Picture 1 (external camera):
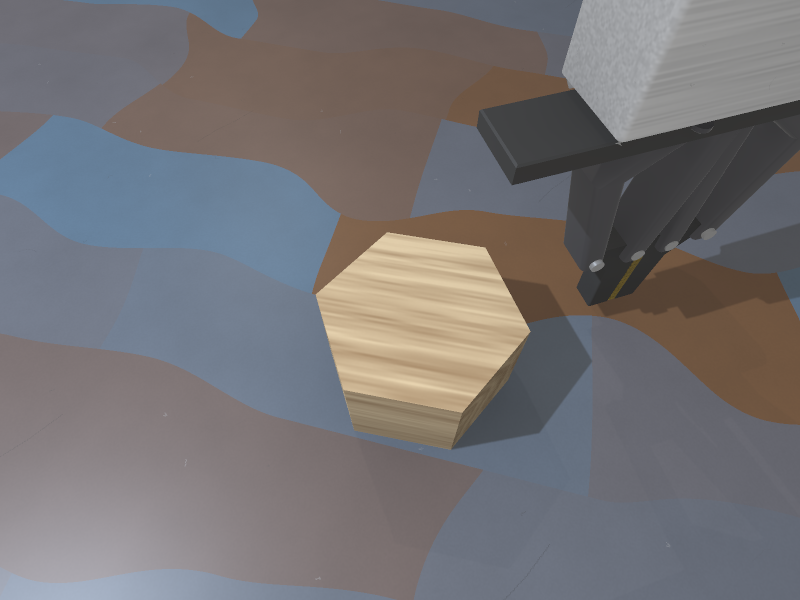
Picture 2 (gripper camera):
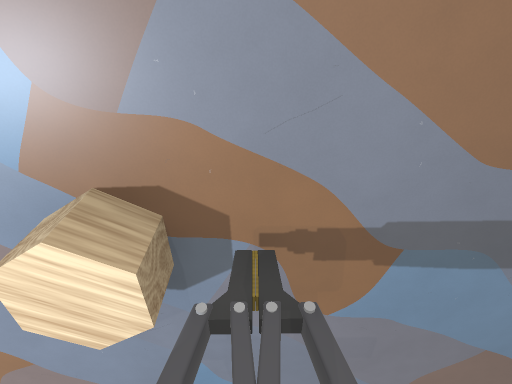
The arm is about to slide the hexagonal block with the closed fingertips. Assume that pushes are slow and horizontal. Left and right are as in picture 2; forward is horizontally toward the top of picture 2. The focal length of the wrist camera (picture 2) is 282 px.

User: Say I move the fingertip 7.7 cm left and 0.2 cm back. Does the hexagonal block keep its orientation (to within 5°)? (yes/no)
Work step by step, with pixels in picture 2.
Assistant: The push goes from [255, 257] to [106, 261].
In picture 2, it goes mostly left.
The center of mass is at [96, 269]. Projected to the push's height, it's at [101, 260].
The push's line passes through the center of mass.
Pushing left, through the center of mass, slides it with almost no turn.
Answer: yes

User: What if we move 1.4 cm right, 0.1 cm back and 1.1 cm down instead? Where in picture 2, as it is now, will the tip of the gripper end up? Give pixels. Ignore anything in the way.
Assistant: [279, 242]

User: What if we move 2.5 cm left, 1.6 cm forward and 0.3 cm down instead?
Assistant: [204, 228]
